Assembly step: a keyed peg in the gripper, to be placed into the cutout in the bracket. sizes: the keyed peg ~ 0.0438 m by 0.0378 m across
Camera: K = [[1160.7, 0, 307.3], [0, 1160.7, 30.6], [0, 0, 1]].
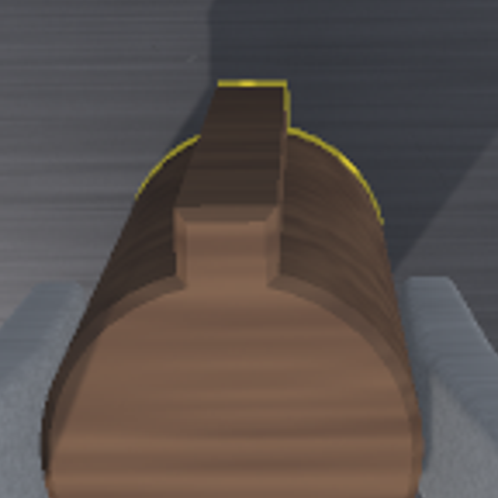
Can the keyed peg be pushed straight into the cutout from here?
Yes. It's lined up and straight, so push it straight in.

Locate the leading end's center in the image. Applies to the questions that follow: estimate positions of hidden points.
[254, 252]

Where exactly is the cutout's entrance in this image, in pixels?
[255, 249]

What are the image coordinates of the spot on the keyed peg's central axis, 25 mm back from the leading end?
[246, 322]

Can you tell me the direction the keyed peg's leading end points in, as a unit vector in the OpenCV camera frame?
[0.00, -0.16, 0.99]

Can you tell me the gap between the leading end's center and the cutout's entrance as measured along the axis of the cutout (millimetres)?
1

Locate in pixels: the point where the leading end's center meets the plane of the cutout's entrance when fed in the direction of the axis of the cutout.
[255, 249]

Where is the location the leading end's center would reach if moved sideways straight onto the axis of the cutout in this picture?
[254, 252]

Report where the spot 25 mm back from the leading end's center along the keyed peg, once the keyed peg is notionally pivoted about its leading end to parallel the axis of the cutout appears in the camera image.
[247, 322]
